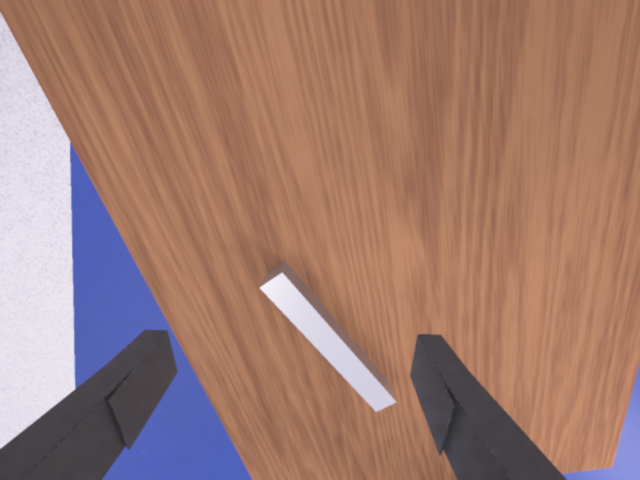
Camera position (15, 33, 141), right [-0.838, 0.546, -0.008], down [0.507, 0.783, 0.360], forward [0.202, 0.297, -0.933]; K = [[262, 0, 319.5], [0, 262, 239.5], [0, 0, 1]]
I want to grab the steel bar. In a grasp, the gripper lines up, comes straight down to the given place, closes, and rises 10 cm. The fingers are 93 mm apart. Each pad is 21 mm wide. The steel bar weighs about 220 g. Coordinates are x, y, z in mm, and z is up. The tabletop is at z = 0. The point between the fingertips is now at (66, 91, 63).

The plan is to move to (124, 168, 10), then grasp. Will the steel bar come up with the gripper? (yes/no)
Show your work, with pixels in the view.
Open fingertips: (230, 400) and (362, 402)
Their height above the table: 10 mm
Way in: a finger hits the steel bar at (365, 396).
Answer: no
